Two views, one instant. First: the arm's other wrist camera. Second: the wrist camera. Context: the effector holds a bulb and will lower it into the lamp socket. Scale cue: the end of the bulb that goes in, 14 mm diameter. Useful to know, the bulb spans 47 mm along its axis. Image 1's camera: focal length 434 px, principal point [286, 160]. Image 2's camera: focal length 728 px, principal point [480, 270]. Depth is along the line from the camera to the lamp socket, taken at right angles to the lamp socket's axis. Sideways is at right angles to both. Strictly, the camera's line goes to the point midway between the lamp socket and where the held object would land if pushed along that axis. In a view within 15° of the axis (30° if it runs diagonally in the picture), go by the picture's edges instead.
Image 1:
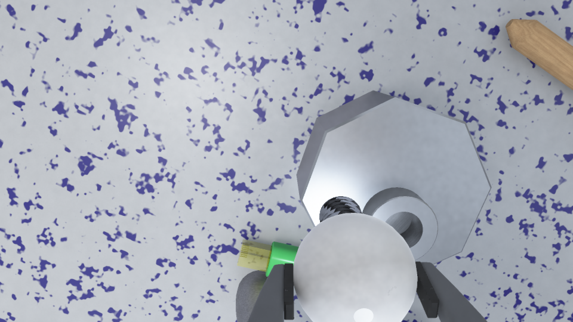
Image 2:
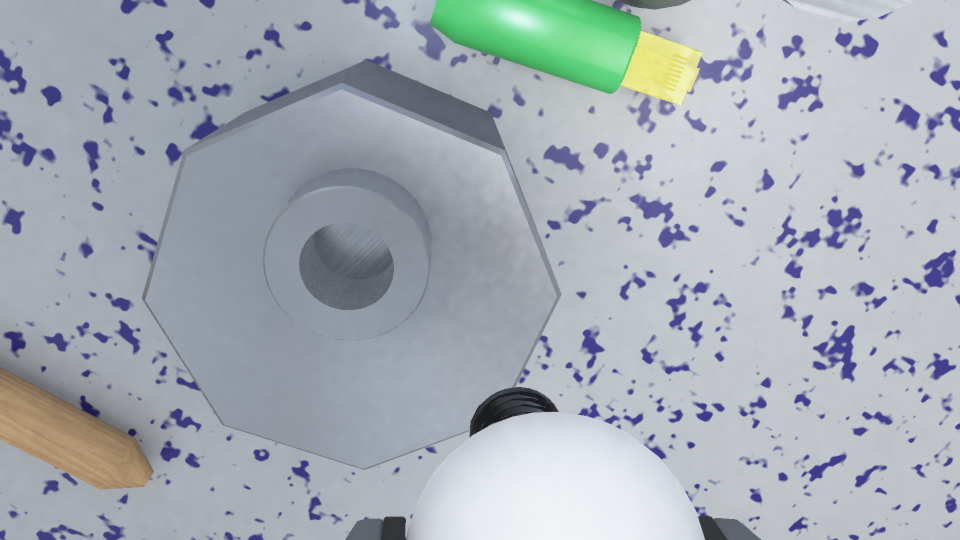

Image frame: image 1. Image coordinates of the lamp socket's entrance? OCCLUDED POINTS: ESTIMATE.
[402, 230]

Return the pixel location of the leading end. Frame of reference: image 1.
[339, 214]

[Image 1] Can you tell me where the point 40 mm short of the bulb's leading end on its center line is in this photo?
[358, 294]

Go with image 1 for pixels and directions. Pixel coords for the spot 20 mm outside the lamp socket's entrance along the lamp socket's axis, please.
[418, 253]

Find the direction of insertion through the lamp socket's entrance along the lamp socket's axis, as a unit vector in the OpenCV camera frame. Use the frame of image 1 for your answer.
[-0.01, -0.22, 0.97]

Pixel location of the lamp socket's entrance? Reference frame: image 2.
[346, 267]

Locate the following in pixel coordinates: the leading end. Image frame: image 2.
[516, 429]

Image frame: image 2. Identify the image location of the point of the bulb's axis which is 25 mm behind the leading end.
[543, 525]

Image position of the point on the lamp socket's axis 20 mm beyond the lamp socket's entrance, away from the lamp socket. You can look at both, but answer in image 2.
[328, 318]

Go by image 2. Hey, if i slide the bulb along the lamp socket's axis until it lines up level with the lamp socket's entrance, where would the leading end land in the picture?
[504, 355]

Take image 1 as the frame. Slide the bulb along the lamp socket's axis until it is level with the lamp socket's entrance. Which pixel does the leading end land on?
[331, 193]

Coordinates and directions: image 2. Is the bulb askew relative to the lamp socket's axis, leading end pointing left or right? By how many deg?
Left, 1.1°

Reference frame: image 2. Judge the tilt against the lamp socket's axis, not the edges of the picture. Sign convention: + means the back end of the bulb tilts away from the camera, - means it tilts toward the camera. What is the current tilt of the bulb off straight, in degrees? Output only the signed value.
-8.4

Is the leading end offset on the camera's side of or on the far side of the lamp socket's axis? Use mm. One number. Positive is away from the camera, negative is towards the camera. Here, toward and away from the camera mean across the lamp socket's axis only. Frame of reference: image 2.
+15.0

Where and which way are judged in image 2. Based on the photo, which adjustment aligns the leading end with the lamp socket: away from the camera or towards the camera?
Towards

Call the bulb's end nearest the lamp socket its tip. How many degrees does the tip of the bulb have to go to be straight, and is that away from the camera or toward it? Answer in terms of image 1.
6.6°, away from the camera

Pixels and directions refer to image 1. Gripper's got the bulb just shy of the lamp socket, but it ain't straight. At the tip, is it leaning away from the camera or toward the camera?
Toward
